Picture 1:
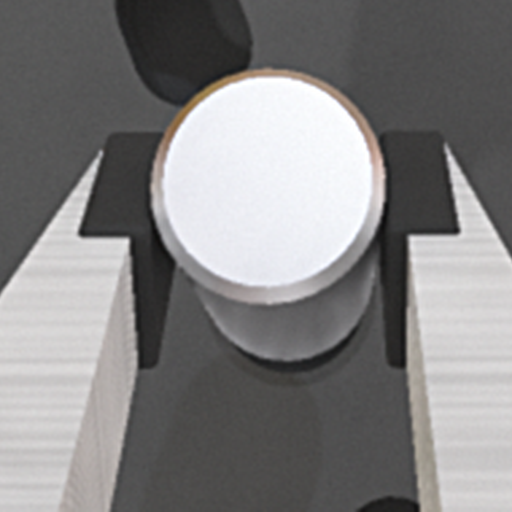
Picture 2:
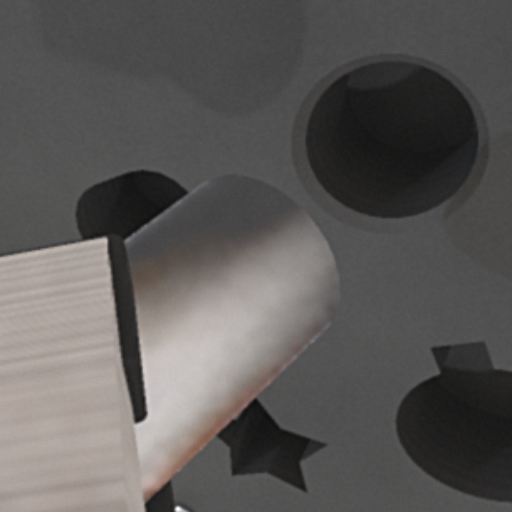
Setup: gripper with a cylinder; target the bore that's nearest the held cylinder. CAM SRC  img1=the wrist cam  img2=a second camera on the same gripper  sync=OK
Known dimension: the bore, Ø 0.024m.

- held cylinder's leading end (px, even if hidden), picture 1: (287, 269)
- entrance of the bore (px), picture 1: (290, 295)
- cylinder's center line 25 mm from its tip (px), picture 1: (278, 230)
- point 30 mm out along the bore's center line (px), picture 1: (284, 322)
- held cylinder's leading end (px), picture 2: (262, 257)
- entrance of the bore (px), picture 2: (383, 150)
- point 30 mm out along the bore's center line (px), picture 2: (316, 269)
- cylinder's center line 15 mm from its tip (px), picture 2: (184, 323)
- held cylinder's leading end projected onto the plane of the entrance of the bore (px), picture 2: (335, 145)
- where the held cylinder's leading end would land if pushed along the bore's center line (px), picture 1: (293, 249)
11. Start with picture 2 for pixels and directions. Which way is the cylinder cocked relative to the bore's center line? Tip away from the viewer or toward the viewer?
toward
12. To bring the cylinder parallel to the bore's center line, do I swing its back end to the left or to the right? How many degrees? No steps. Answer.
right, 13.6 degrees
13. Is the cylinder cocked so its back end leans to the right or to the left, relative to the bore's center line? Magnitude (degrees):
left, 13.6 degrees
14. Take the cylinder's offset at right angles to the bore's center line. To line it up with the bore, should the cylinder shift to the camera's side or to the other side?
the camera's side
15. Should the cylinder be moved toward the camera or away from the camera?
toward the camera
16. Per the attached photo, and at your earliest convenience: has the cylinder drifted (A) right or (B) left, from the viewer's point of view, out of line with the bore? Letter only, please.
B
